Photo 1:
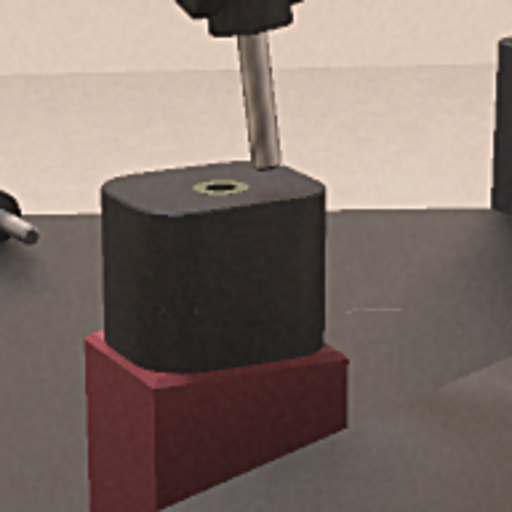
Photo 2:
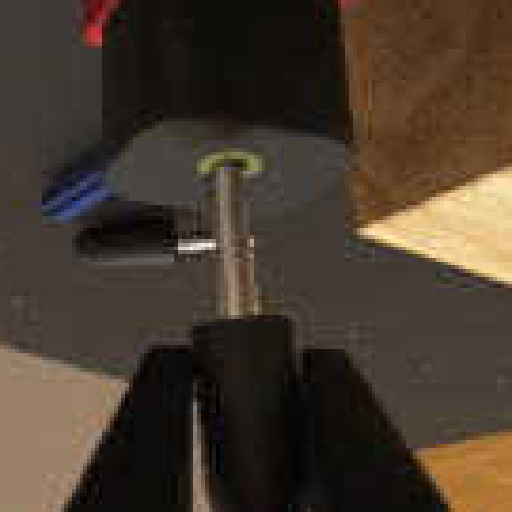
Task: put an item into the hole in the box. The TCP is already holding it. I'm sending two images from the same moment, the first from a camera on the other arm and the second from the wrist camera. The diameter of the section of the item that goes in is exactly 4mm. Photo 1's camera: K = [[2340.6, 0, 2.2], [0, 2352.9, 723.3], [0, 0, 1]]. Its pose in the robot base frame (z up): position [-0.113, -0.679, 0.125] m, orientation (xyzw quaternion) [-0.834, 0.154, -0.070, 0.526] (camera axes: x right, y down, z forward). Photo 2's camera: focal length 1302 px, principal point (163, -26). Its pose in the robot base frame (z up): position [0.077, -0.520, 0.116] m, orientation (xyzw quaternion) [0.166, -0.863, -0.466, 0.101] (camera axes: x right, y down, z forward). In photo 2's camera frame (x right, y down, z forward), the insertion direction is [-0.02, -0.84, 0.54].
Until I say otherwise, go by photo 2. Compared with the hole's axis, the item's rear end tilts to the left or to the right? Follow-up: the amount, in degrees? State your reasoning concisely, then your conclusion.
Tip at (223, 165)
30 mm back along its center line: (253, 445)
If it were straight, that would be at (237, 440)
The difference has a component of 16.2 px to the right
At about 9.89 px/mm, that's 16.2 / 9.89 = 1.6 mm
Its rear end leans asin(1.6 / 30) = 3° that way, so its tip points to the left
Final answer: right, 3 degrees
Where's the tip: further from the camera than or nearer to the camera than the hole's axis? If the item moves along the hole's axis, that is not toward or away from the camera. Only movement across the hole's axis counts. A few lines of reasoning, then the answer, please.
Photo 2: tip at (223, 165), hole at (230, 165)
Photo 1: tip at (267, 168), hole at (220, 187)
Let g be the gap along the axis, d the offset away from photo 2's camera, and s the offset to the right in photo 2
s ≈ -0.8 mm
In photo 2 it looks 0.0 mm out along the axis: 0.91 g + 0.42 d = 0.0
In photo 1 it looks 6.1 mm across the axis (right is positive): -0.77 d - 0.64 s = 6.1
Solving: g = 3.3 mm, d = -7.3 mm
Final answer: nearer
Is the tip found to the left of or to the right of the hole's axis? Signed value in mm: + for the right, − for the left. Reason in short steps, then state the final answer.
Tip at (223, 165), hole at (230, 165)
Gap along the axis ≈ 3.3 mm
Pushed straight in, it lands at (222, 139)
Its miss has a component of 6.7 px to the left
Scale that way ≈ 8.59 px/mm
Offset = 6.7 / 8.59 = 0.8 mm
Final answer: -0.8
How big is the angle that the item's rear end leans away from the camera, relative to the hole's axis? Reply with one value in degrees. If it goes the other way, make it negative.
6
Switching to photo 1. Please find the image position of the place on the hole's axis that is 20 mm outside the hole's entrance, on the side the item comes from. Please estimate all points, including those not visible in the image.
(220, 33)
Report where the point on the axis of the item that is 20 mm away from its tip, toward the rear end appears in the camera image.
(249, 12)
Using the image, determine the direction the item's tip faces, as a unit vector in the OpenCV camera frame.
[0.16, 0.90, 0.40]
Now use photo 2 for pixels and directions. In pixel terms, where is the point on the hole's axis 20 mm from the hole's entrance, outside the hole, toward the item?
(239, 331)
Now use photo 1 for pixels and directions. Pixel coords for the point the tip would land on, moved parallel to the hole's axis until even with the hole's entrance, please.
(267, 193)
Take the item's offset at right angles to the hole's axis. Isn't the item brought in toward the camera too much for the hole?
Yes
